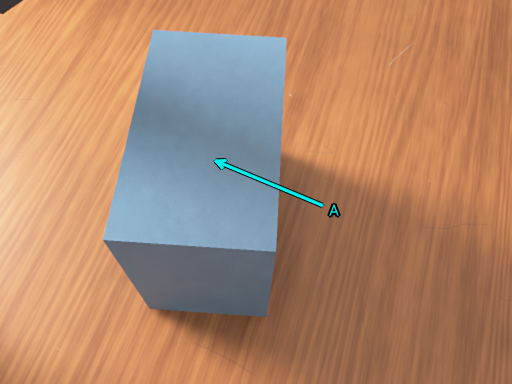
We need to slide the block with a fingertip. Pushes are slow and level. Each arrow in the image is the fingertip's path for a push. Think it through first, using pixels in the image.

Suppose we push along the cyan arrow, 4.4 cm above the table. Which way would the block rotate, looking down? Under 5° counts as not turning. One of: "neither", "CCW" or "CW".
Center of mass: [213, 182]
Path: [321, 205] to [216, 161]
Looking along the push, its line passes 1.3 cm right of the center of mass.
Pushing on the right turns it counterclockwise.
Answer: CCW
